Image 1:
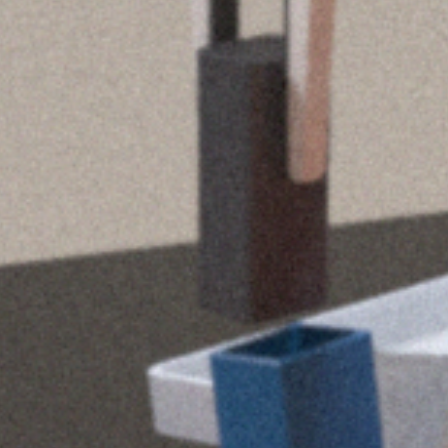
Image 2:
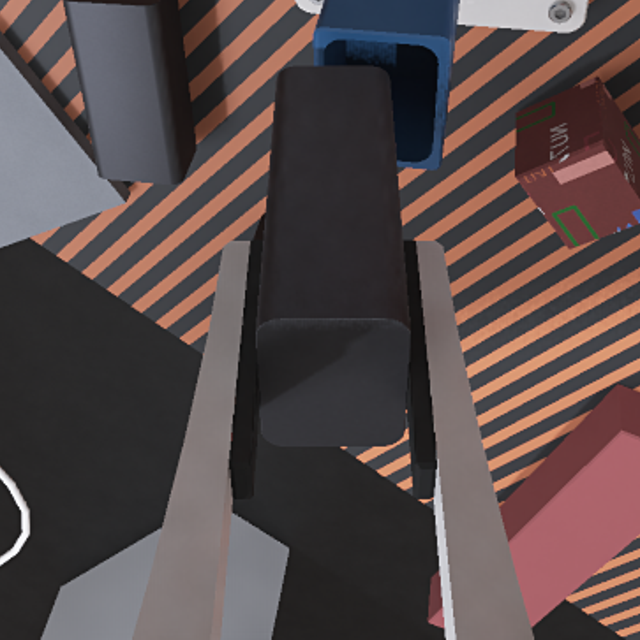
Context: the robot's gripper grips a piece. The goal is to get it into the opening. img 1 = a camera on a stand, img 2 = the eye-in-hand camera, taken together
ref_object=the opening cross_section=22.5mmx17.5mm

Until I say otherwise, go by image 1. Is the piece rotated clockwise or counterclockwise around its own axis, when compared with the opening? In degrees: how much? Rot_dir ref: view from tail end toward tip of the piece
0°
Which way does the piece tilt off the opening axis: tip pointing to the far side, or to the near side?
Far side
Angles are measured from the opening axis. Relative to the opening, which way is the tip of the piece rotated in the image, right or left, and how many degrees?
Left, 7 degrees
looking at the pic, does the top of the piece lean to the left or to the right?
right
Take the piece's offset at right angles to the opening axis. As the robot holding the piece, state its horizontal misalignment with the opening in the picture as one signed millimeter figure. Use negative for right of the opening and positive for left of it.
+4.3 mm
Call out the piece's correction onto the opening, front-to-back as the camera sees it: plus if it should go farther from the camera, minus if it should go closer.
-4.4 mm
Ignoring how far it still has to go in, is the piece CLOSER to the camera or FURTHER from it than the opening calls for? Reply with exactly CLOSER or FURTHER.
FURTHER
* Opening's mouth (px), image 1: (290,341)
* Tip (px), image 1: (262,304)
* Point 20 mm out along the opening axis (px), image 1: (278,238)
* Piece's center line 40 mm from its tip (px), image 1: (264,98)
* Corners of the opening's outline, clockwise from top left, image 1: (216,352), (298,324), (363,331), (282,360)
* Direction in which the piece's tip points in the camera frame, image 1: [-0.04, 0.93, 0.36]
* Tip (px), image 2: (333,126)
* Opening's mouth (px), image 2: (379,103)
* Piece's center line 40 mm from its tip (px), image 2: (333,323)
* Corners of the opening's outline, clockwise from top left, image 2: (322,37), (439,46), (431,164), (324,154)
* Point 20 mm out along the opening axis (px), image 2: (362,185)
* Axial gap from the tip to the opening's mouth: 6.9 mm
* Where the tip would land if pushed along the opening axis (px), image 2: (339,99)
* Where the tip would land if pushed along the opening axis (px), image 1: (267,338)
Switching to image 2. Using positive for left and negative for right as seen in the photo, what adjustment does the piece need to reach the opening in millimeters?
-6.1 mm
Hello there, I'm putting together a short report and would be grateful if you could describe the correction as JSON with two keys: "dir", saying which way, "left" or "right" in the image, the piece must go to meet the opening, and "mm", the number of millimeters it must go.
{"dir": "right", "mm": 6.1}
